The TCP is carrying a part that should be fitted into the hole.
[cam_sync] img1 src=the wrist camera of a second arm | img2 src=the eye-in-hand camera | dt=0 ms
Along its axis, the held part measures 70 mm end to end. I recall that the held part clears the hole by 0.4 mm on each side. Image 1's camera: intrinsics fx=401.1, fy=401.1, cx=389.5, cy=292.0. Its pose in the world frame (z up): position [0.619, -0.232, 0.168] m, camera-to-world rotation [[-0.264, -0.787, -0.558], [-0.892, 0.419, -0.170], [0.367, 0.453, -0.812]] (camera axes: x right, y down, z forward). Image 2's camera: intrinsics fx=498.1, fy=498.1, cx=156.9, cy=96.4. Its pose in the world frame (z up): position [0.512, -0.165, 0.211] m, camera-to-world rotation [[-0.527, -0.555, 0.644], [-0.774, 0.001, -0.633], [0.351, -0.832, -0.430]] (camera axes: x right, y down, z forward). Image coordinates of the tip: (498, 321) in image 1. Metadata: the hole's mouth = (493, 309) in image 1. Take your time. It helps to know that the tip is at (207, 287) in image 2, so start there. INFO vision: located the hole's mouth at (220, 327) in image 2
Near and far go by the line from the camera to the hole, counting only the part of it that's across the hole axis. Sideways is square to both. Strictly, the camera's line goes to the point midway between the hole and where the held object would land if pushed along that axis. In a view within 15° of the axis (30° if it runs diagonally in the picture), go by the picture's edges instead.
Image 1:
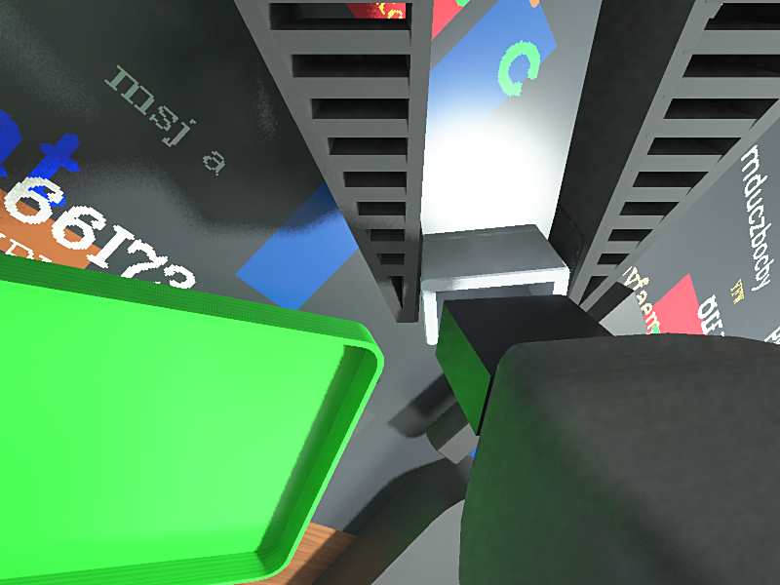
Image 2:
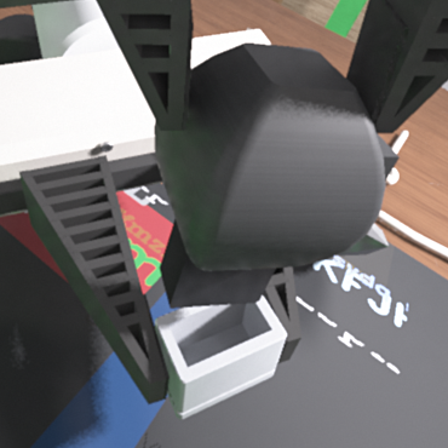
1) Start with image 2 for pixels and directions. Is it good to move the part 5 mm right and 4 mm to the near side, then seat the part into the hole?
Not yet. Swing the part's back end 10° left and 9° to the near side, pivoting on its tip. Roll it 11° counterclockwise, as seen from its back end. Then make that move, and guide it straight in.

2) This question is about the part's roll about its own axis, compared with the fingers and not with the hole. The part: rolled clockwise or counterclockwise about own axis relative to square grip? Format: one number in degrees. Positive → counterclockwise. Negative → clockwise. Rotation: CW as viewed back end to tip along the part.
+13
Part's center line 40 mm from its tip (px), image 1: (648, 509)
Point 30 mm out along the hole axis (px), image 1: (529, 410)
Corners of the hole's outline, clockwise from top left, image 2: (167, 324), (249, 291), (272, 329), (187, 367)
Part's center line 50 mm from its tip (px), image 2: (265, 144)
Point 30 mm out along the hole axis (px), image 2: (230, 265)
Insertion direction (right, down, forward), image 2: [-0.01, 0.79, 0.61]
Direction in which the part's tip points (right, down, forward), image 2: [-0.21, 0.84, 0.50]
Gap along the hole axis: 12 mm
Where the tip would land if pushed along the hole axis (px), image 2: (204, 310)
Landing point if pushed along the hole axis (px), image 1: (486, 288)
